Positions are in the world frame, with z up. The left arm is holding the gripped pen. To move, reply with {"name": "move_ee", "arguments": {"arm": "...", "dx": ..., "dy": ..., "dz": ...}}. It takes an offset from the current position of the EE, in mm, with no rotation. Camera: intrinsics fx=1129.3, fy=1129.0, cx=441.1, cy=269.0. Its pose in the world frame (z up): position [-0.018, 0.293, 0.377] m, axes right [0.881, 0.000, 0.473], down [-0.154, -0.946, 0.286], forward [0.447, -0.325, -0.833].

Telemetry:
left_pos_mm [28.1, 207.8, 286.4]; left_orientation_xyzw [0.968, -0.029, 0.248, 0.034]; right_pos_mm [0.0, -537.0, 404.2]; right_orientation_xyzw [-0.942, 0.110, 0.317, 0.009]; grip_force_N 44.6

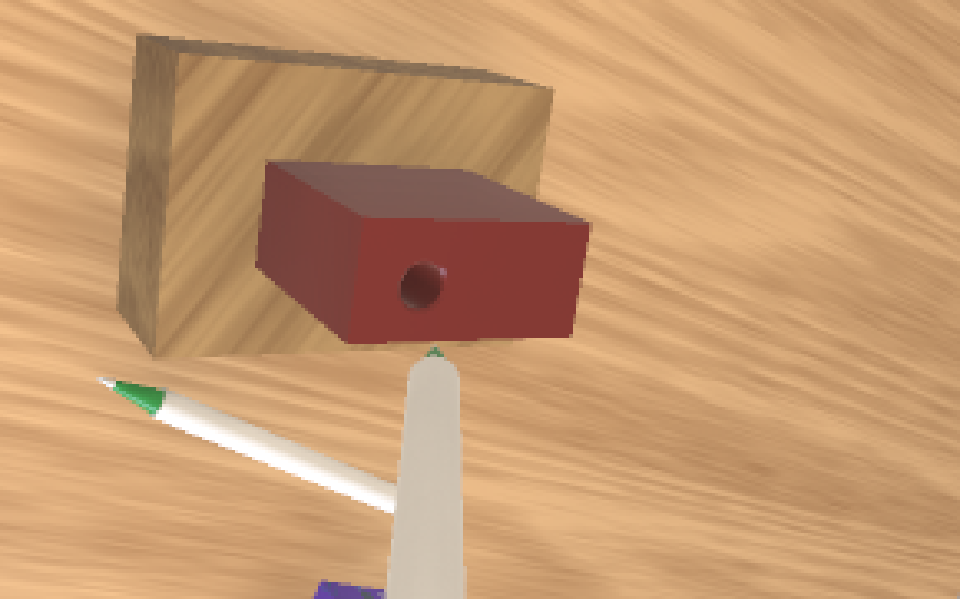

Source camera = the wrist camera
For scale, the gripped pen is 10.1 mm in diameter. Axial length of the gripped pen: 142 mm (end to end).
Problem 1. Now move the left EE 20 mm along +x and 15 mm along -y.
{"name": "move_ee", "arguments": {"arm": "left", "dx": 20.0, "dy": -15.0, "dz": 0.0}}
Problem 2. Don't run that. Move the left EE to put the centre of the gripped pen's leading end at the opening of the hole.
{"name": "move_ee", "arguments": {"arm": "left", "dx": 12.9, "dy": 1.8, "dz": -30.5}}
